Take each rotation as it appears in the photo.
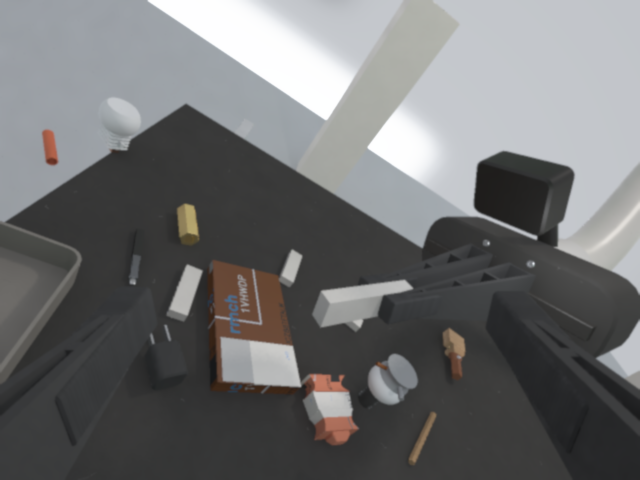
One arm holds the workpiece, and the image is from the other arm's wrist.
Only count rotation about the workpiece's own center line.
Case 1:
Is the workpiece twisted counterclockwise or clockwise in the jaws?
clockwise
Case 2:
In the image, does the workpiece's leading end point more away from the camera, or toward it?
toward
